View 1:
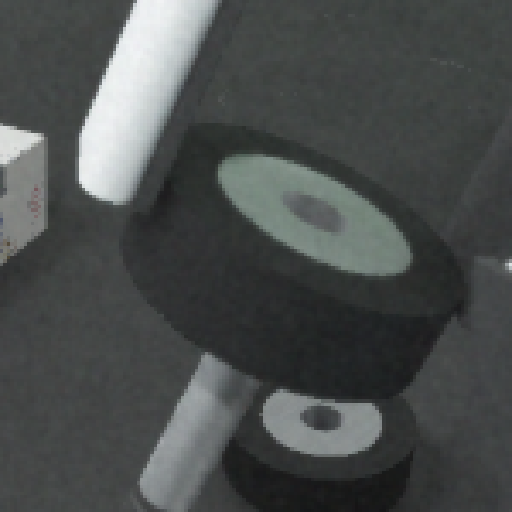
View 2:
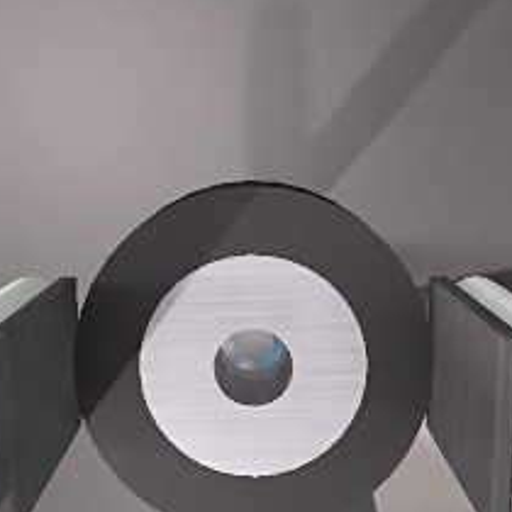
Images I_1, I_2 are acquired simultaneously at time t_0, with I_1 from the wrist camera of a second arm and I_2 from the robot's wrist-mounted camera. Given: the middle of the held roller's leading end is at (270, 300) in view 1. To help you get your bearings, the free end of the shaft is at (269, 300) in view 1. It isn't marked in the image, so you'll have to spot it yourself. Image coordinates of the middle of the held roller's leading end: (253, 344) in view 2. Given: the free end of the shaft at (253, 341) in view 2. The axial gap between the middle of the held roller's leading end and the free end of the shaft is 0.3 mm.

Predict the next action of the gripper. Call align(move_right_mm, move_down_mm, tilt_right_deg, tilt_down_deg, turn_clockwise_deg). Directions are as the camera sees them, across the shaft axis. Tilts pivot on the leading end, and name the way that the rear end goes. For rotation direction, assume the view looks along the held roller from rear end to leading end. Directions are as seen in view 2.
align(0.0, -0.3, 0, 0, 0)
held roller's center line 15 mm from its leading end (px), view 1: (312, 218)
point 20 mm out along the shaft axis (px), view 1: (326, 191)
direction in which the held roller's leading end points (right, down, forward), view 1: [-0.37, 0.78, 0.50]
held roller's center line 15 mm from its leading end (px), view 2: (253, 366)
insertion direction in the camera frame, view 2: [0.00, -0.21, 0.98]
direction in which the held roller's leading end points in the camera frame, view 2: [0.00, -0.20, 0.98]
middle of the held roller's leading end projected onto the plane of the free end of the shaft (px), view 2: (253, 343)
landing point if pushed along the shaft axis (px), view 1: (269, 301)
